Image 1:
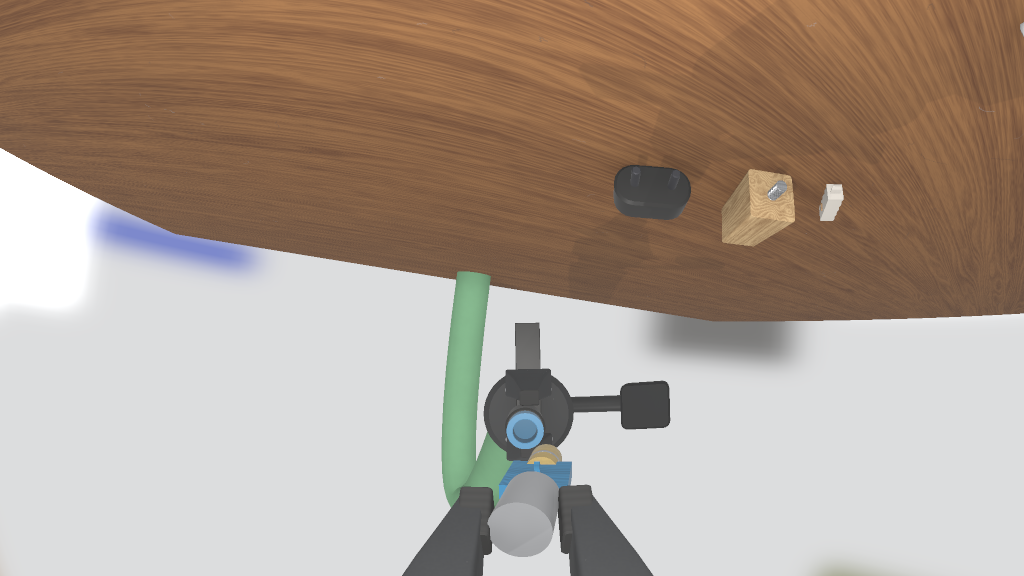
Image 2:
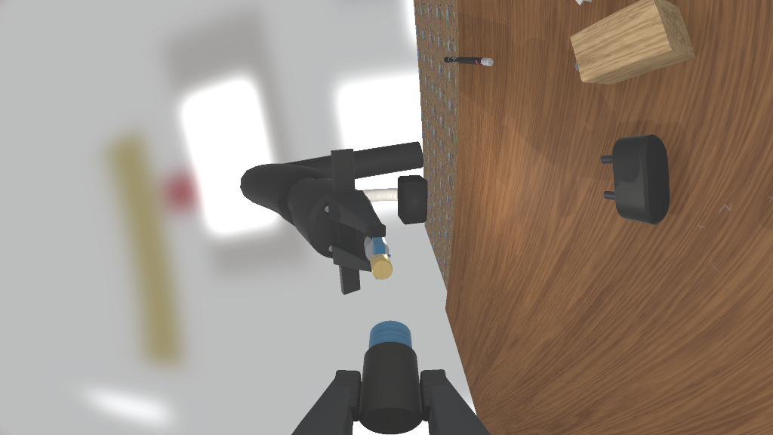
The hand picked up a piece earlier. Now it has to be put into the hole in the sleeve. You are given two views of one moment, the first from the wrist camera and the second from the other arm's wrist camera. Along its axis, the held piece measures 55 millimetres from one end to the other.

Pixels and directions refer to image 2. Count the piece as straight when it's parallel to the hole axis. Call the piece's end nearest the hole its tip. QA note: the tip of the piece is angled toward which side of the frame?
Right
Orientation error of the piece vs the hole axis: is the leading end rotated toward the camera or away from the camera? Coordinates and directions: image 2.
toward
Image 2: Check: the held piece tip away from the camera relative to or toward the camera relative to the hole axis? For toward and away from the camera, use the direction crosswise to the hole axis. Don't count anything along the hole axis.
toward
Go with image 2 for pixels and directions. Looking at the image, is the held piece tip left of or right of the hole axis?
left
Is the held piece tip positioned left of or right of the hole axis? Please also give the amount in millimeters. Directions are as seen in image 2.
4.3 mm left
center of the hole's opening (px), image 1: (525,431)
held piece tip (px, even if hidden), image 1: (546,458)
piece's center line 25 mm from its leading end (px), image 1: (537,484)
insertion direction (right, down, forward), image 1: [0.03, 0.22, 0.97]
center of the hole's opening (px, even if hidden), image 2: (390,336)
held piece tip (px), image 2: (382,270)
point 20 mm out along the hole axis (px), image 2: (390,308)
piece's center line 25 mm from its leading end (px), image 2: (378,256)
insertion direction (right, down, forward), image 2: [-0.01, 0.34, -0.94]
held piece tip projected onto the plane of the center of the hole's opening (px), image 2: (380,322)
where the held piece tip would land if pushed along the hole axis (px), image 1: (541,439)
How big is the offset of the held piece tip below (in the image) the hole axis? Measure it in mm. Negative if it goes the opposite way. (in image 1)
4.0
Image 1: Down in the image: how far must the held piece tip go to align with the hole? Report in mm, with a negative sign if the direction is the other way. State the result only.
-4.0
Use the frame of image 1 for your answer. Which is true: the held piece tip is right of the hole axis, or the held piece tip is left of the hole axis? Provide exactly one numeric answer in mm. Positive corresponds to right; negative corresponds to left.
7.7
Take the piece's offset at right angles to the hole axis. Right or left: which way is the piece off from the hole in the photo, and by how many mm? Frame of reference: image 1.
Right, 7.7 mm
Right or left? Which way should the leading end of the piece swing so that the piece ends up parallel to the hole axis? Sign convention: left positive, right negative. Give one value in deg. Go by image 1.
10
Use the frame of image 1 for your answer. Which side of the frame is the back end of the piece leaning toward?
Left
